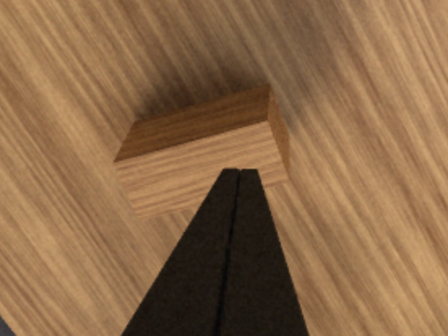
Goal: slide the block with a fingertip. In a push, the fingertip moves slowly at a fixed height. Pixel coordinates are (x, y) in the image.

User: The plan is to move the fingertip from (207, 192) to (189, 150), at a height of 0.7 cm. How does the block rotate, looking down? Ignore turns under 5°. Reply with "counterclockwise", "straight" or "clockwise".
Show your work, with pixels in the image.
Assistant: In the image, it goes mostly up.
The center of mass is at (207, 149). Projected to the push's height, it's at (210, 136).
The push's line passes left of the center of mass.
Pushing up, left of the center of mass, turns it clockwise.
Answer: clockwise
